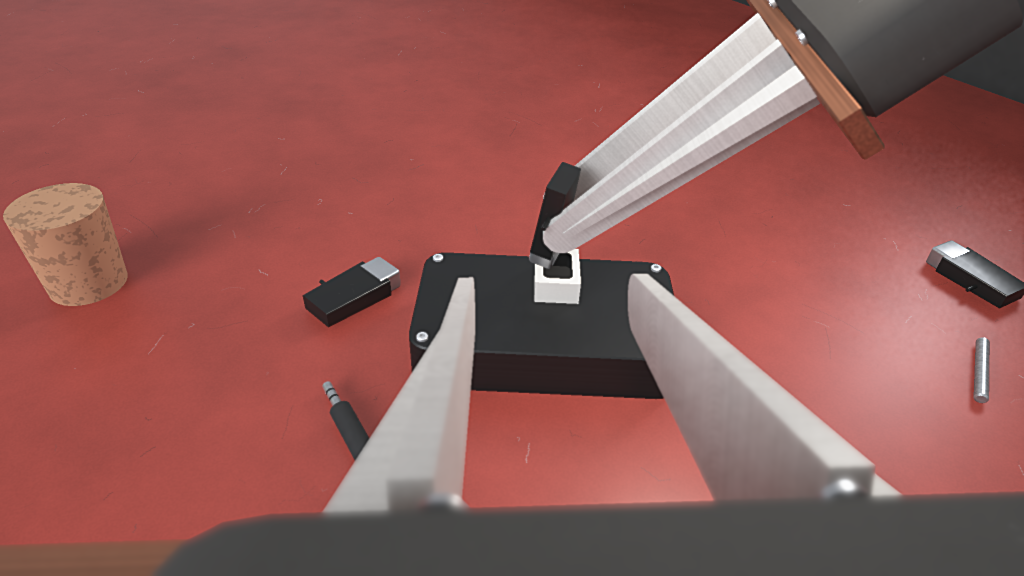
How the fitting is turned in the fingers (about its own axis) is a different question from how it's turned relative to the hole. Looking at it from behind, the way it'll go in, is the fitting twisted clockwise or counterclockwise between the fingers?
clockwise

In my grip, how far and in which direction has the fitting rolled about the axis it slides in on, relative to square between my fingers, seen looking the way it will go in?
19° clockwise

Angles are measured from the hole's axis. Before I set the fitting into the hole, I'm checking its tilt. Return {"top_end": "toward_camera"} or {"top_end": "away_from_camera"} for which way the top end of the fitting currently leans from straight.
{"top_end": "toward_camera"}

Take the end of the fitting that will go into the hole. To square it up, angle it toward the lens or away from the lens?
Toward the lens

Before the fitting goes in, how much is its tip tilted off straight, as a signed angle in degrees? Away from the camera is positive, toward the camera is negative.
+8°

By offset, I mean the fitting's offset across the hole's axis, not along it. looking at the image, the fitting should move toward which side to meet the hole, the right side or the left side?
the right side

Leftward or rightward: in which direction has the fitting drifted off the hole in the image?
Leftward

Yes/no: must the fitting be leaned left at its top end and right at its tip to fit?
yes

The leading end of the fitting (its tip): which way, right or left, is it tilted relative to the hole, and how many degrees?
Left, 7°

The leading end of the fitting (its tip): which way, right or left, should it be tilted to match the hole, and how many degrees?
Right, 7°

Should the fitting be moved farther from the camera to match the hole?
No

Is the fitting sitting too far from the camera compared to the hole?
Yes

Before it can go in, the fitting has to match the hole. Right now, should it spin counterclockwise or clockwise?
counterclockwise

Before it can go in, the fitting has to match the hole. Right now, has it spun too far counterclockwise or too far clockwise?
clockwise
